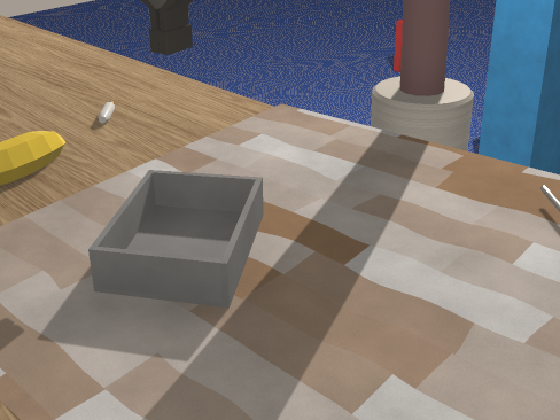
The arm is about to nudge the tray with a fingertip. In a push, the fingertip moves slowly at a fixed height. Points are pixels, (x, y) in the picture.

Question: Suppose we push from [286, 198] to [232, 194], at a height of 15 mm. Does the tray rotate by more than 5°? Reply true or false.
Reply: true
